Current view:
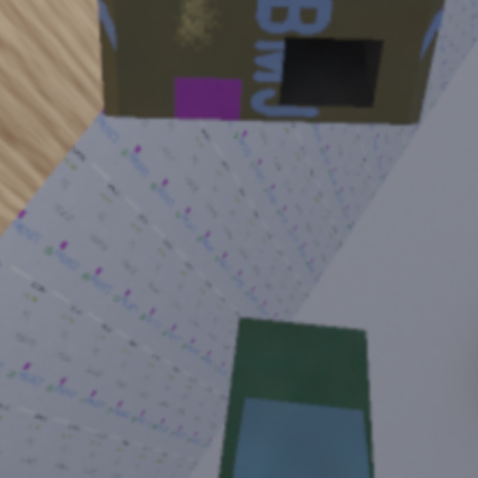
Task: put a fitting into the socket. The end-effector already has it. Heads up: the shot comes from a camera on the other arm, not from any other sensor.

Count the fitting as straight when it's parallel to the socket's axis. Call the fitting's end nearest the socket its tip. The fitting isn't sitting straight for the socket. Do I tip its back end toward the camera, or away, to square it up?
Away
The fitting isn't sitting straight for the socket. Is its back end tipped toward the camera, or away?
Toward
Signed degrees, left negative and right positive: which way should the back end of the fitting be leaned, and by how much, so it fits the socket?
+3°
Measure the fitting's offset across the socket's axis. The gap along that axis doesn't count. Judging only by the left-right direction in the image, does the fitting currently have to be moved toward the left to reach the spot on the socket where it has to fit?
No
